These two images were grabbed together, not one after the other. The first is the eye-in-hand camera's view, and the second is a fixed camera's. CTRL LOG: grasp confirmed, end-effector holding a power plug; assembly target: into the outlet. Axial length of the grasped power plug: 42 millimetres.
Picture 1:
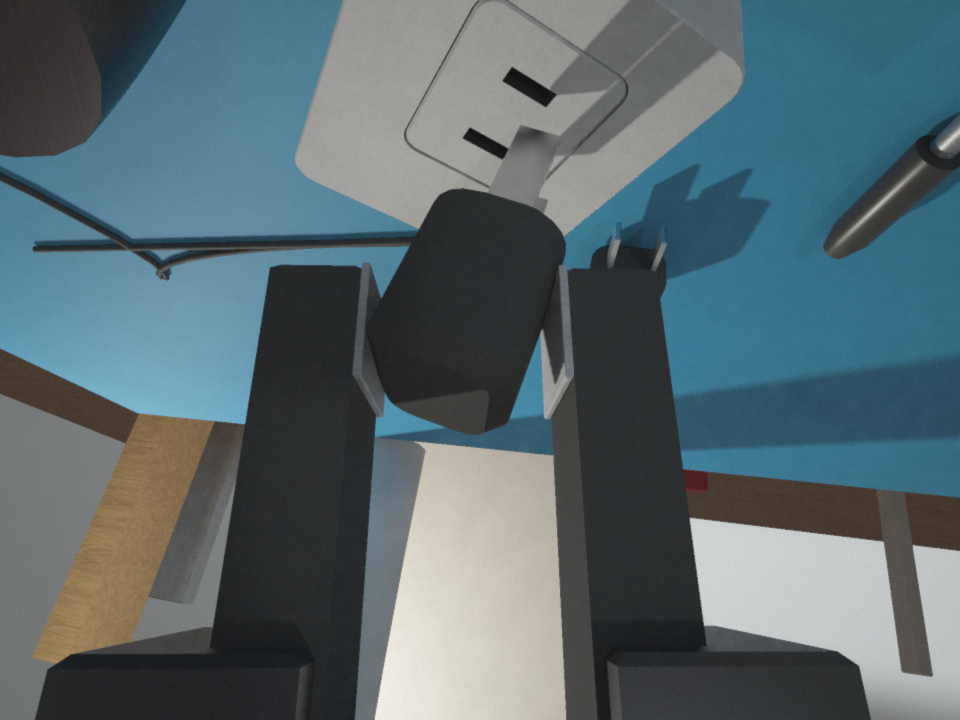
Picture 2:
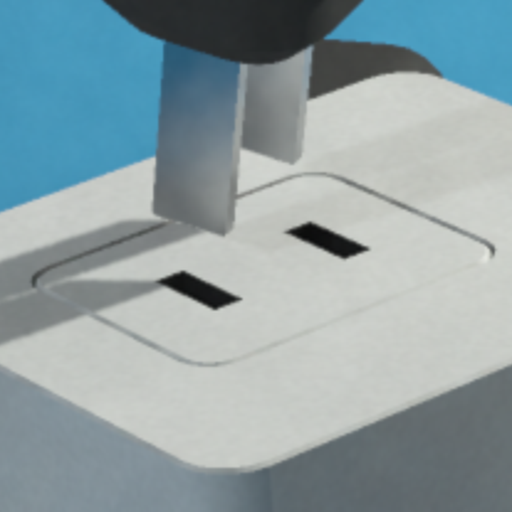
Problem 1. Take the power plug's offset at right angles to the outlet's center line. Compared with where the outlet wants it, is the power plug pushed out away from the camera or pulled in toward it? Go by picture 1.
Pushed out
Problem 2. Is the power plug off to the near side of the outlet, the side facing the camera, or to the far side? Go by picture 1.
far
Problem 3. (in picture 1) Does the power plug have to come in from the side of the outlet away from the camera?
Yes
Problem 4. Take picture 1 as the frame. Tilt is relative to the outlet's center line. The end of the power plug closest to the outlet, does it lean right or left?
It leans right.
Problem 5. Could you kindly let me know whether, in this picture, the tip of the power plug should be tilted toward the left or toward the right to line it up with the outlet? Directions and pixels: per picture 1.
The tip should be tilted toward the left.
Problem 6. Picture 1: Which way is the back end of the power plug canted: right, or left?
It's canted left.
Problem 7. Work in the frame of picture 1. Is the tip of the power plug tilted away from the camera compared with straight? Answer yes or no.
yes
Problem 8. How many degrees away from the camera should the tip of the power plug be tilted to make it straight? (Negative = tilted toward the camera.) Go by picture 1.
-3°
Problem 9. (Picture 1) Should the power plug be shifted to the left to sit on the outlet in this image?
Yes
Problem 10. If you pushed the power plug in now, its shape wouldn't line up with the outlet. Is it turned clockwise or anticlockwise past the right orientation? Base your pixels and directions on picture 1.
It's turned anticlockwise past it.
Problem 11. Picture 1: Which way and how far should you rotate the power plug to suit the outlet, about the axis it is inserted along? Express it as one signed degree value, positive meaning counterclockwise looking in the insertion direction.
-27°
